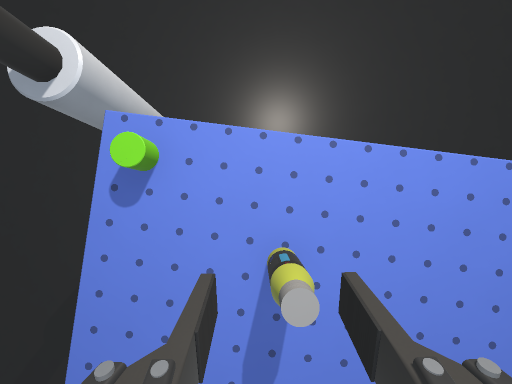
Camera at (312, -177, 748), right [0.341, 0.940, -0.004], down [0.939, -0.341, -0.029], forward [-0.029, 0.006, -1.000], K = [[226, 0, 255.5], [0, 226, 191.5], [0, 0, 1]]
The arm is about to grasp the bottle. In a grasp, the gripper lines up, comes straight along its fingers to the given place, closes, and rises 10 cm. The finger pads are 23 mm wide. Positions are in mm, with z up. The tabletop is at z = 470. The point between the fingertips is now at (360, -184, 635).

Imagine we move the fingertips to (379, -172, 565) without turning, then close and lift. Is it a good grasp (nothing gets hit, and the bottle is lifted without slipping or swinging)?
Yes

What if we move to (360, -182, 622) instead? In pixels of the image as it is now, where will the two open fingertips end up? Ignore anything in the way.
(223, 283) and (333, 282)

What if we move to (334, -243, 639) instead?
(80, 290) and (207, 288)

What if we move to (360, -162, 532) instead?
(257, 240) and (321, 239)

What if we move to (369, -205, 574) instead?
(208, 282) and (288, 281)

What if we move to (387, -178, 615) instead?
(248, 320) and (353, 320)

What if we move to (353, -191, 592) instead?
(215, 262) and (303, 261)

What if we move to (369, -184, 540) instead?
(238, 260) and (305, 259)

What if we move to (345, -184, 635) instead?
(207, 266) and (329, 265)
